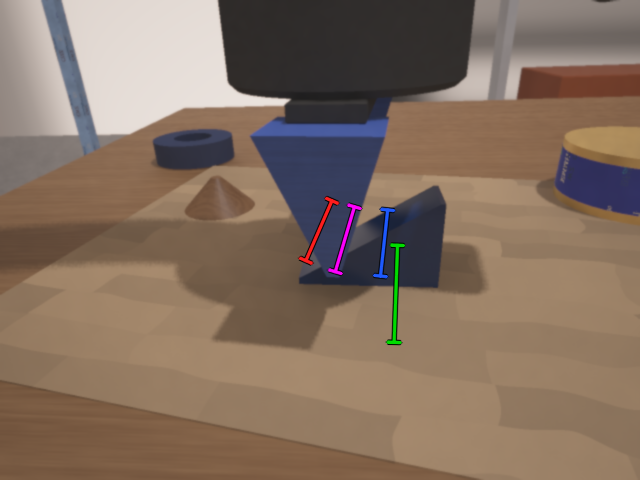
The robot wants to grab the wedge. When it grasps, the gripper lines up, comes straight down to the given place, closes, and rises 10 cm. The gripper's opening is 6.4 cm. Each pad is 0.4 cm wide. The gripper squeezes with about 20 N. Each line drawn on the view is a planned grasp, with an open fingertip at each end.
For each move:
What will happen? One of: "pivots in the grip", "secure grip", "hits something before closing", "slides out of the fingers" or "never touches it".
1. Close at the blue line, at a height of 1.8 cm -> secure grip
